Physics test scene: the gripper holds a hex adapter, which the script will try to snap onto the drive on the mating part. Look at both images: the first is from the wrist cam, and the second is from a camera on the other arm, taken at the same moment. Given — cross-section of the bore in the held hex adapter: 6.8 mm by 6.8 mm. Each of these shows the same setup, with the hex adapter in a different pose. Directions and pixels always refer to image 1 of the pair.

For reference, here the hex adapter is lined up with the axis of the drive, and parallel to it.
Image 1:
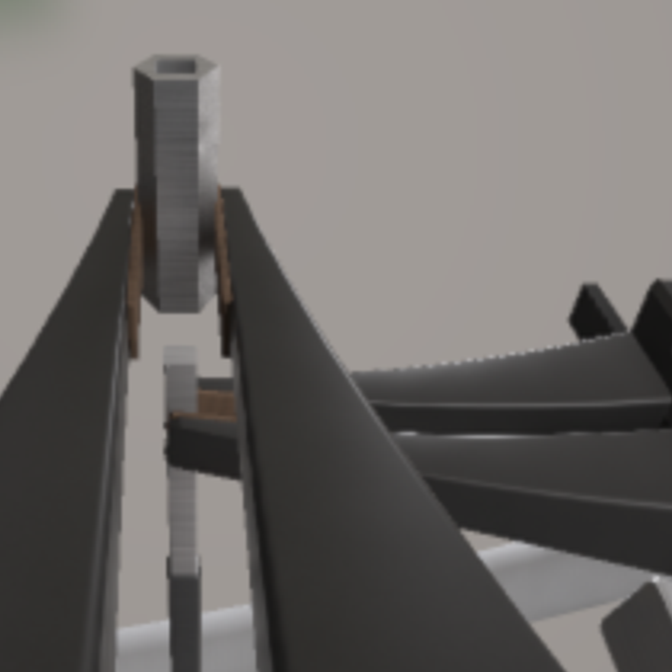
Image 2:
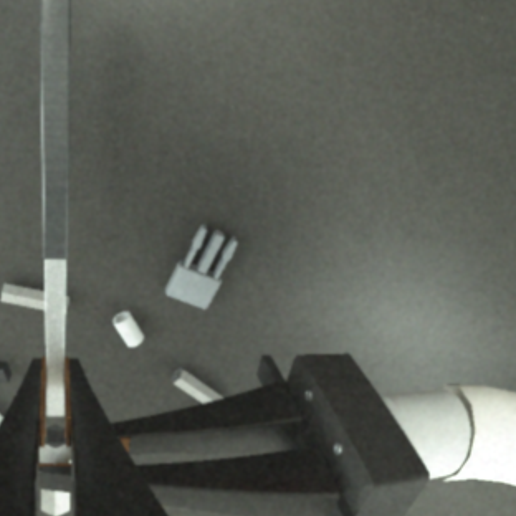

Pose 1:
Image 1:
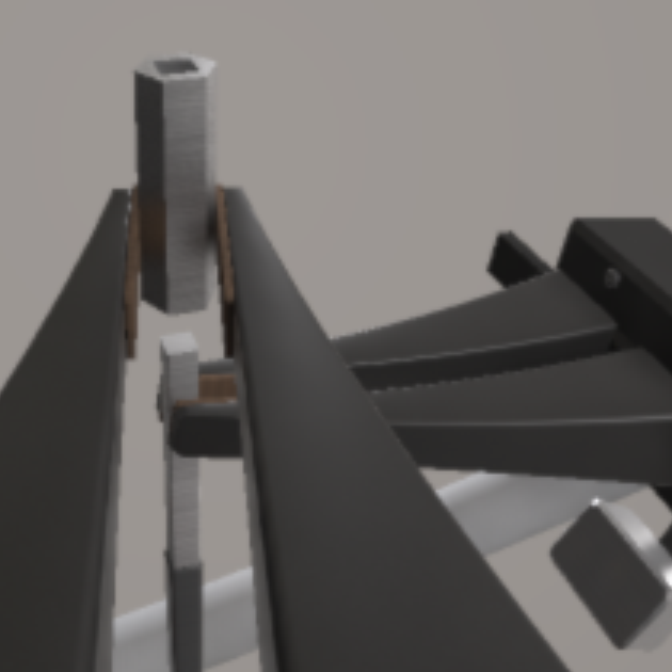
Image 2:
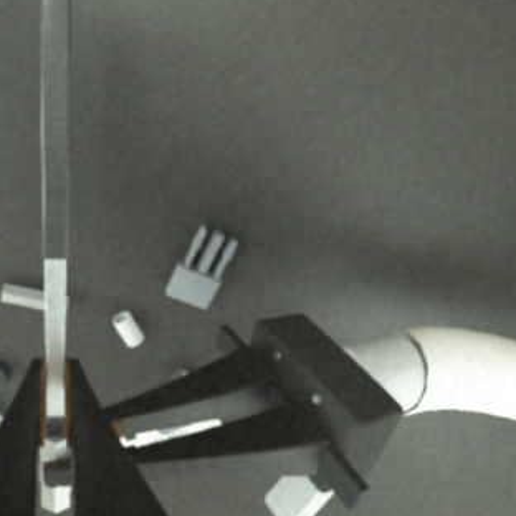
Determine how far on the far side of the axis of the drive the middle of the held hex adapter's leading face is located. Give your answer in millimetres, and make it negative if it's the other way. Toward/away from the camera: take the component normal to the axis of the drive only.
-0.1
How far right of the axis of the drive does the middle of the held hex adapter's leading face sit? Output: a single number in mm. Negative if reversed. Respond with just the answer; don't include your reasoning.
0.1
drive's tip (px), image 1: [179, 343]

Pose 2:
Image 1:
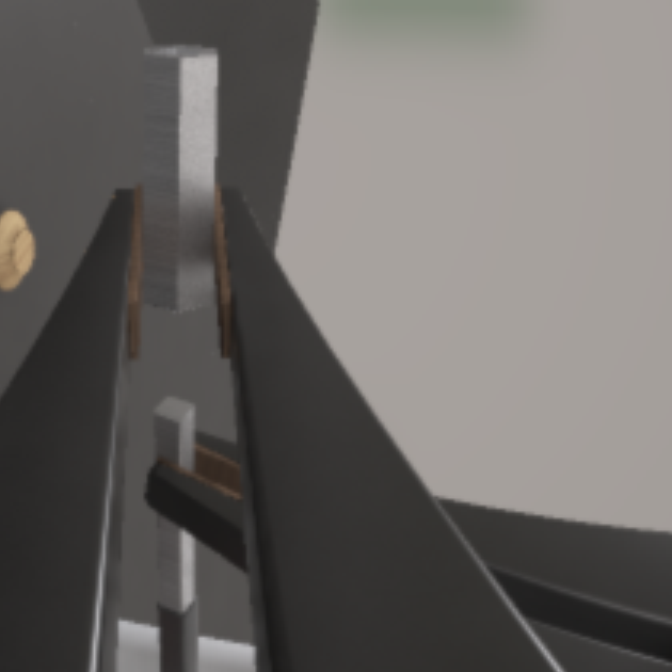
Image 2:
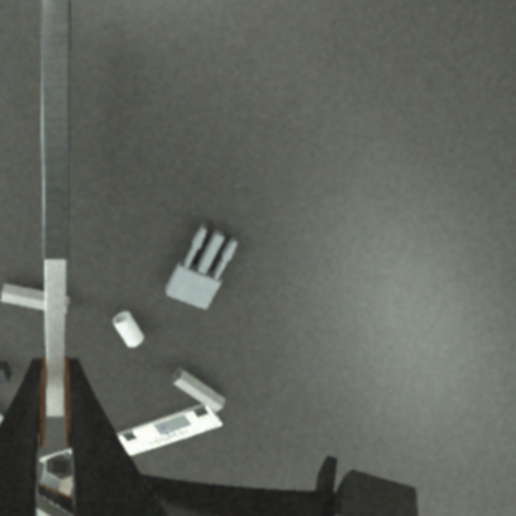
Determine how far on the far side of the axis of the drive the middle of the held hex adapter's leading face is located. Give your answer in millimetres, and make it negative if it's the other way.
-3.2
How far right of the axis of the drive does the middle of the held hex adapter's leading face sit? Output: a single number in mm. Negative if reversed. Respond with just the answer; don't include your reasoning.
1.0
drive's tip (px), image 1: [173, 408]

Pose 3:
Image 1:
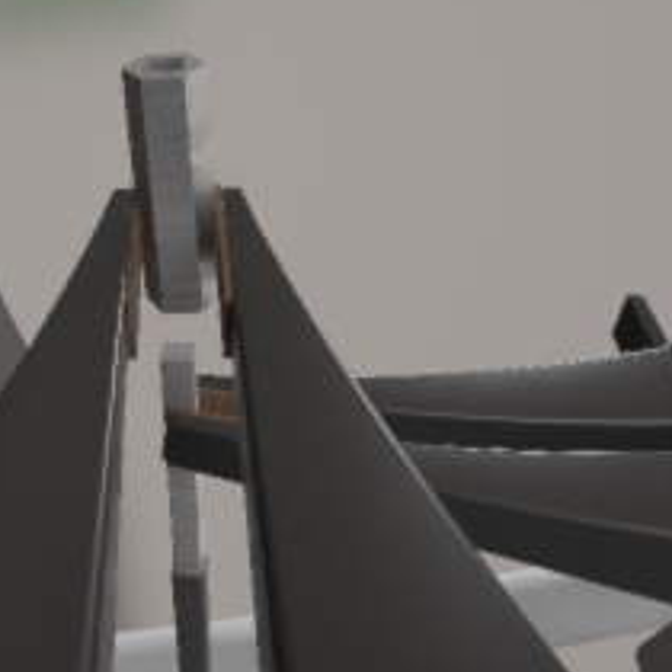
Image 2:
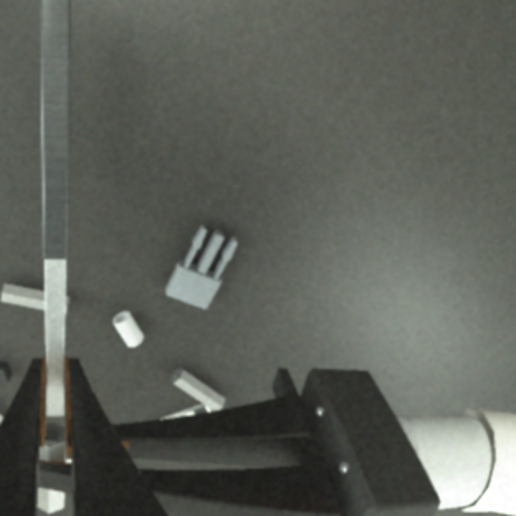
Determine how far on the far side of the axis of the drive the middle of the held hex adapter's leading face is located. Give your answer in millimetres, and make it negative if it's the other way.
1.7
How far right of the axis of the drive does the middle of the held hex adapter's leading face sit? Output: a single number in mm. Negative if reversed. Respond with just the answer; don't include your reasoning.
1.6
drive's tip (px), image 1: [177, 351]

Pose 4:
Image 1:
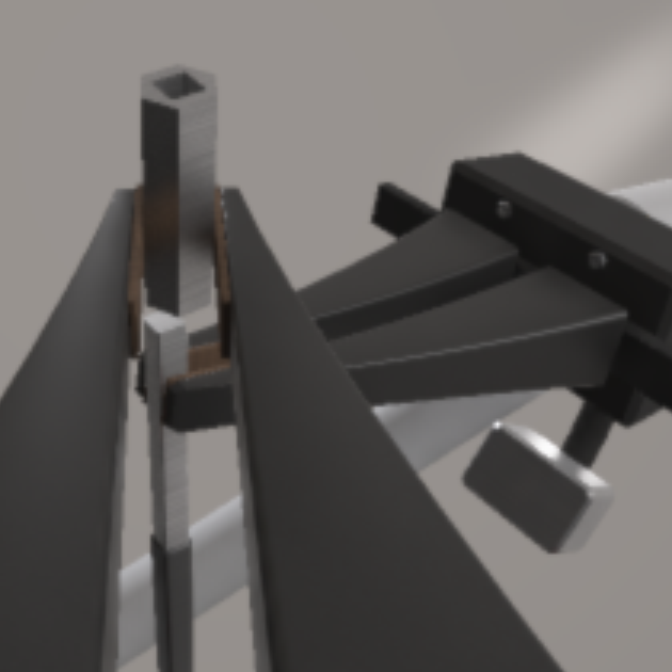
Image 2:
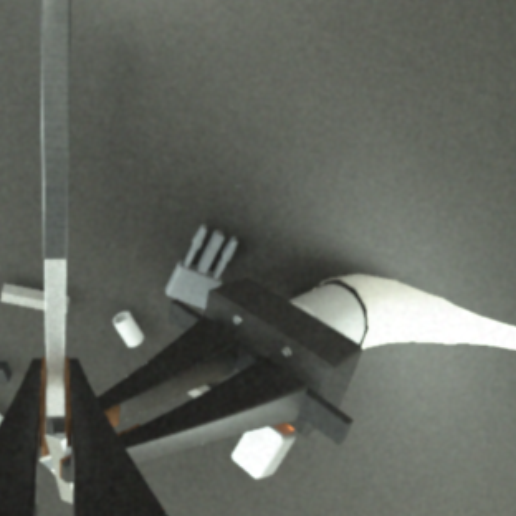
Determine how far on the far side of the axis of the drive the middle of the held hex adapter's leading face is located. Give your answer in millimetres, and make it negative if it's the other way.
-1.1
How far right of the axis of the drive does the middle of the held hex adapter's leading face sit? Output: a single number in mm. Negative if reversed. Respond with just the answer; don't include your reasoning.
2.6
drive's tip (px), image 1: [164, 320]

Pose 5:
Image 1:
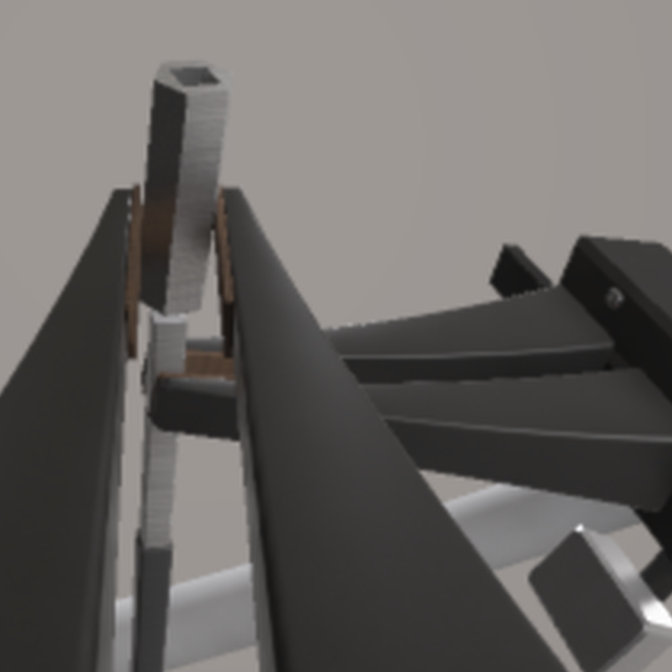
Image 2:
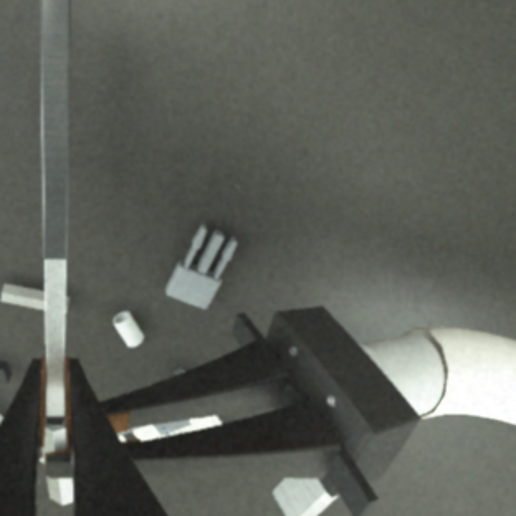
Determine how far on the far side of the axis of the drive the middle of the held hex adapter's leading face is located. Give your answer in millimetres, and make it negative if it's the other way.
0.0
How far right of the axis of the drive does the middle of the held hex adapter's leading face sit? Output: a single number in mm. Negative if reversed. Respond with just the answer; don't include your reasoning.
0.2
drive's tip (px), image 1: [168, 313]
